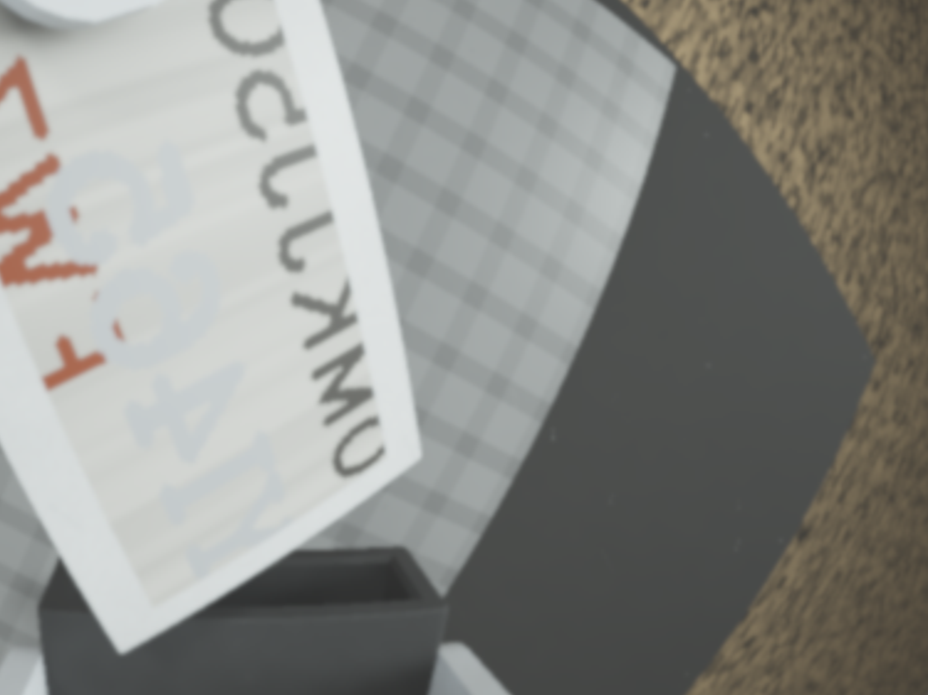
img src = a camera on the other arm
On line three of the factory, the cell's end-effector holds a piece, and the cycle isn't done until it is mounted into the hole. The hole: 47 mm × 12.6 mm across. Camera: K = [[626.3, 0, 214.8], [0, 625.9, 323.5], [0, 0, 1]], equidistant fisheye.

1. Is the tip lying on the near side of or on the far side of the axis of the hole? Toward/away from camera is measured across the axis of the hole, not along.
near side
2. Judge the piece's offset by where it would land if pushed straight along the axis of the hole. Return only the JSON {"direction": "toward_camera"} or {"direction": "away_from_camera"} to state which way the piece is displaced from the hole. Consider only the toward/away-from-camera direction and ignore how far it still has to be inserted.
{"direction": "toward_camera"}
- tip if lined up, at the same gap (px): [247, 519]
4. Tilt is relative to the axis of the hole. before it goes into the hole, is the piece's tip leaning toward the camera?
no
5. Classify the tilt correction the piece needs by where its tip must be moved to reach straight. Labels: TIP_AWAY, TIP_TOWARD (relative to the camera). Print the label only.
TIP_TOWARD
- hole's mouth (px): [243, 580]
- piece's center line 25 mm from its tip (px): [206, 372]
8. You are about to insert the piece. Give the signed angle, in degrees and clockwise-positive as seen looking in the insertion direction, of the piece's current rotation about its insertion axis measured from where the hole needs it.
-26°
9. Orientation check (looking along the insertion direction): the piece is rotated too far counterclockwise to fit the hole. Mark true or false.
True
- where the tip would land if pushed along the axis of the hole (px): [259, 603]
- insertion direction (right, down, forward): [-0.03, 0.99, 0.11]
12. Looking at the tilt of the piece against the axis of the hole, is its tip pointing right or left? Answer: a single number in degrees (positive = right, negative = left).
17
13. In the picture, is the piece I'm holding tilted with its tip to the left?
No
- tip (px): [264, 539]
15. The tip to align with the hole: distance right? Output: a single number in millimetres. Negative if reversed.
-2.4
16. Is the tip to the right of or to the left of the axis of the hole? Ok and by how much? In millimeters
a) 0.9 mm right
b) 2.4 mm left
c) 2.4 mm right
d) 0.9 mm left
c
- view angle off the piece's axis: 49°
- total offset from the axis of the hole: 6.6 mm
